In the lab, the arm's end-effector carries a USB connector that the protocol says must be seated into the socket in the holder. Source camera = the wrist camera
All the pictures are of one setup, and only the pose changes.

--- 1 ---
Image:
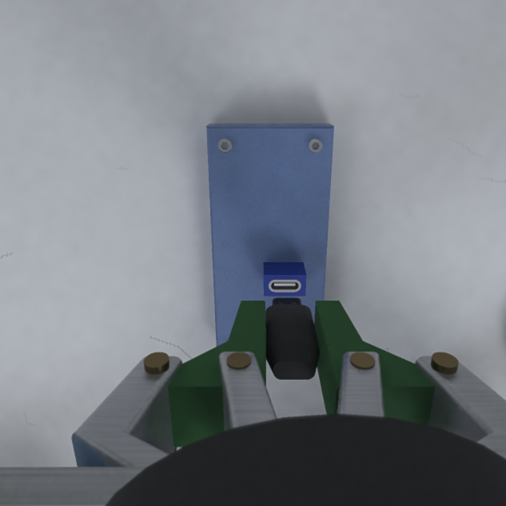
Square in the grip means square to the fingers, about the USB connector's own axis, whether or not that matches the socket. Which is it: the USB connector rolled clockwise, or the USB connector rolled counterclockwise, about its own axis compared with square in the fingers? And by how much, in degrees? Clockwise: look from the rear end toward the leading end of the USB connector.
0.0°
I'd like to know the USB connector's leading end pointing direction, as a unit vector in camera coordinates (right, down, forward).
[0.00, -0.34, 0.94]
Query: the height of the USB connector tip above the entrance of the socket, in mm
9.6

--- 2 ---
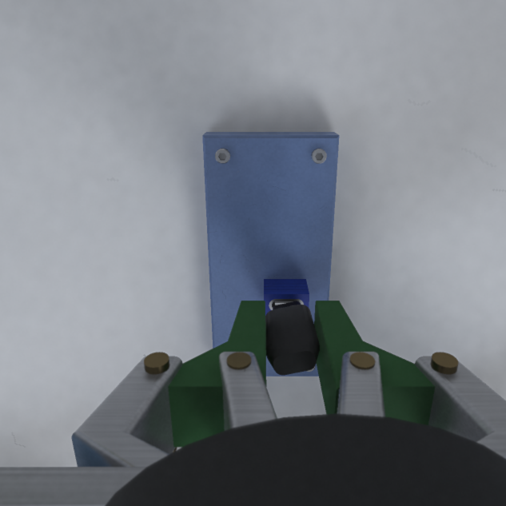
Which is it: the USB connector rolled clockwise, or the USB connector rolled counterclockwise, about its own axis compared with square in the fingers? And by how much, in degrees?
12.3° counterclockwise
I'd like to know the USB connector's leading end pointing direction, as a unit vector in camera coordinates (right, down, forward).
[0.00, -0.23, 0.97]
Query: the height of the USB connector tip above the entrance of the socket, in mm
0.9

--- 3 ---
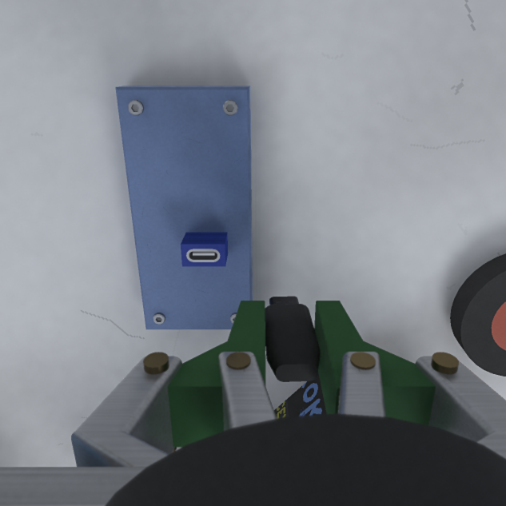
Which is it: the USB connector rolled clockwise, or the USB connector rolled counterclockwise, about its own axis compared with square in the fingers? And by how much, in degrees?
0.0°
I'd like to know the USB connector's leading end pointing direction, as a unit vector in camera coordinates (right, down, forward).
[-0.05, -0.38, 0.93]
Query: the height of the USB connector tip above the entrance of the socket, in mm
9.2

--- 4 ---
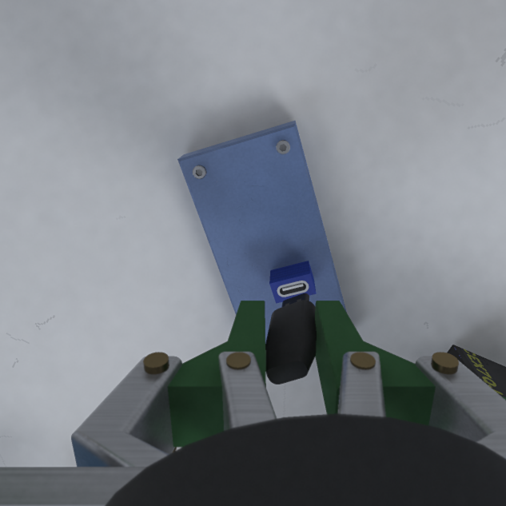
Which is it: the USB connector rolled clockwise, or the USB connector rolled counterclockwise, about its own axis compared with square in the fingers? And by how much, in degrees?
26.7° counterclockwise
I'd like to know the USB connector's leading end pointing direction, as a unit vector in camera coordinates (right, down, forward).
[0.14, -0.38, 0.92]
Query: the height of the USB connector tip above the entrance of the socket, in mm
10.4

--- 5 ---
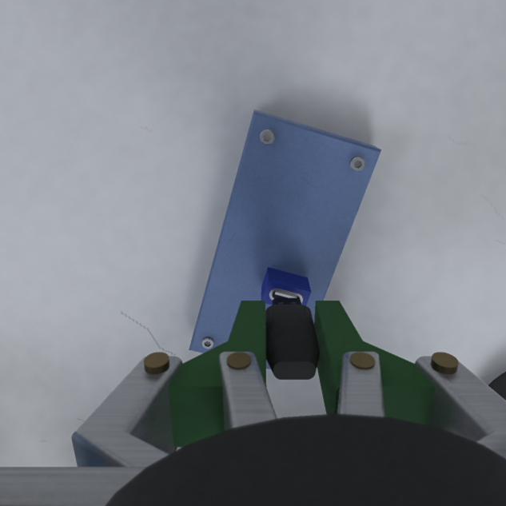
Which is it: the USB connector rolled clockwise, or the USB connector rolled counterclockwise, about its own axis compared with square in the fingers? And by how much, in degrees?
0.0°
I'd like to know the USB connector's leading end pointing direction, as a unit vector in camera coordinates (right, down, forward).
[0.00, -0.34, 0.94]
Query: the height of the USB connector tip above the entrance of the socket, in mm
2.6

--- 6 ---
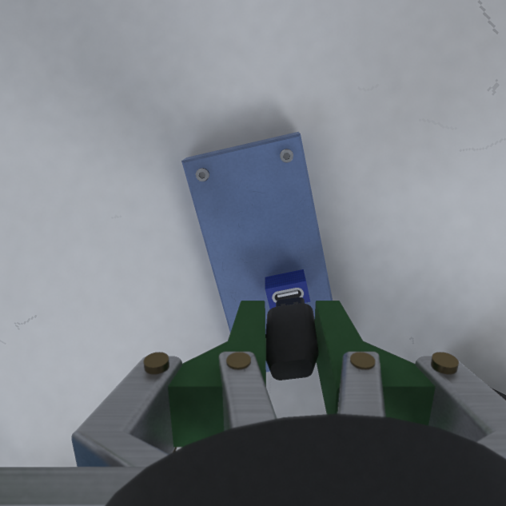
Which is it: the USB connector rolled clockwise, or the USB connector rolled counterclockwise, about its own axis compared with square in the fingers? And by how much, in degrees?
10.6° counterclockwise
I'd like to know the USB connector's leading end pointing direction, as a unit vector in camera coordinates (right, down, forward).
[0.05, -0.33, 0.94]
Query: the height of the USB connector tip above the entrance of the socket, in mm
10.9

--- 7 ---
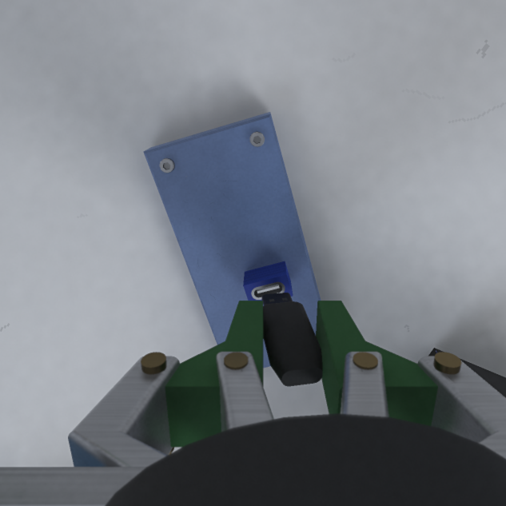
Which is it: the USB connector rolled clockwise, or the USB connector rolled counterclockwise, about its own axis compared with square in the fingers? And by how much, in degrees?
0.6° clockwise
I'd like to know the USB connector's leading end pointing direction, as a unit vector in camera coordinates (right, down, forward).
[-0.16, -0.45, 0.88]
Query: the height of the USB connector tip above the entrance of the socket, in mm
3.0

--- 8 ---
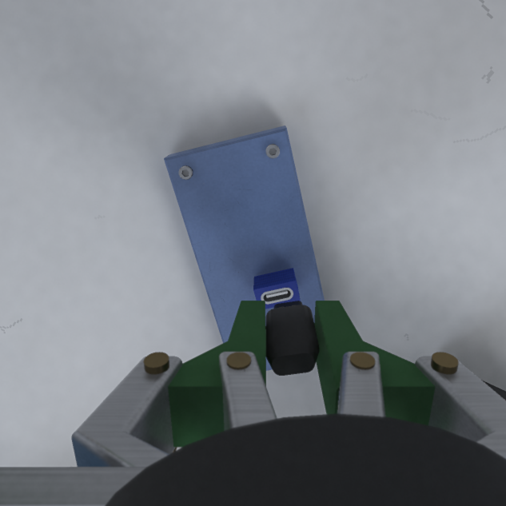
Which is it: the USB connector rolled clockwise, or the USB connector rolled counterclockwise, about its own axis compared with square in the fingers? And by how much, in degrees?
9.5° counterclockwise
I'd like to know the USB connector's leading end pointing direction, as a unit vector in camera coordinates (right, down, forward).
[0.02, -0.24, 0.97]
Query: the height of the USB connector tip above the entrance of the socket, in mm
7.4
